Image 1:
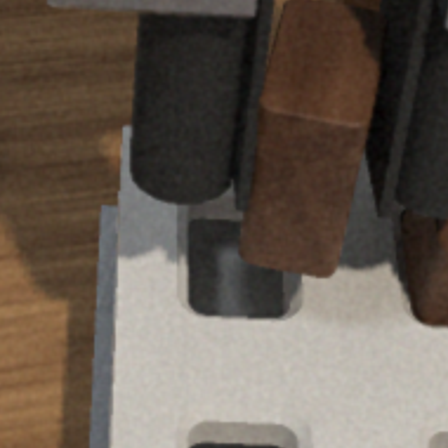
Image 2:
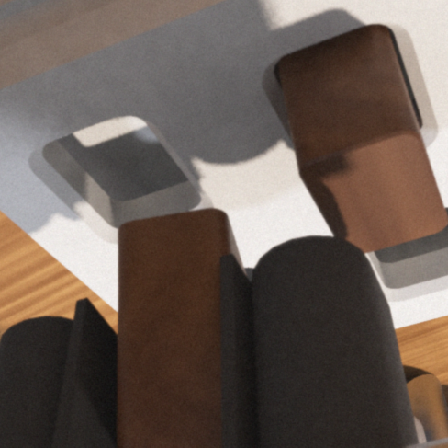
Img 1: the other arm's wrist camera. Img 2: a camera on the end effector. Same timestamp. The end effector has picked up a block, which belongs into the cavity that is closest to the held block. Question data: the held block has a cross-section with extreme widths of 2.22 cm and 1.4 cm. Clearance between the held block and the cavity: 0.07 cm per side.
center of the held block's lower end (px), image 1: [297, 214]
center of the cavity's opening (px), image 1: [238, 248]
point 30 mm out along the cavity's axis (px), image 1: [262, 108]
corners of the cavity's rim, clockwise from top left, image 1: [187, 187], [285, 192], [292, 312], [188, 307]
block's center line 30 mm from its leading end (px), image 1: [325, 61]
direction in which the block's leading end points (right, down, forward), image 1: [-0.06, 0.64, 0.77]
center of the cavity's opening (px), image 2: [125, 187]
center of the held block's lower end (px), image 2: [187, 258]
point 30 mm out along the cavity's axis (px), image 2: [131, 386]
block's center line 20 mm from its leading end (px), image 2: [196, 402]
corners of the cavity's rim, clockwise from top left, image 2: [32, 157], [135, 119], [208, 213], [117, 242]
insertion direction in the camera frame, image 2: [-0.09, -0.80, 0.59]
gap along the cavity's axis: 12.5 mm
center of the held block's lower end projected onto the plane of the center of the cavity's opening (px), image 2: [181, 184]
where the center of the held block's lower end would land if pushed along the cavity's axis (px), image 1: [286, 267]
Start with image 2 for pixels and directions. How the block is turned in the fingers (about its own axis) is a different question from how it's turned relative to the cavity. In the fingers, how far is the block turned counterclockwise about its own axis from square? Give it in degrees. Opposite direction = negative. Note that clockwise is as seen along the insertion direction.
-12.5
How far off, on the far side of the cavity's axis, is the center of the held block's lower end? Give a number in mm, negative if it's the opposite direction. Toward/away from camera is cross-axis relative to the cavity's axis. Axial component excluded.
0.1
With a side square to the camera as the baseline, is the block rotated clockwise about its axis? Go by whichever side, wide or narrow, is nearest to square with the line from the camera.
no
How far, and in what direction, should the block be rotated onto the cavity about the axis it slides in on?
12.5 degrees counterclockwise
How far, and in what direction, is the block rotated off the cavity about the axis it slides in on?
12.5 degrees clockwise
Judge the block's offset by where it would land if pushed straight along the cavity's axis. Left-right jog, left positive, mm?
7.9 mm
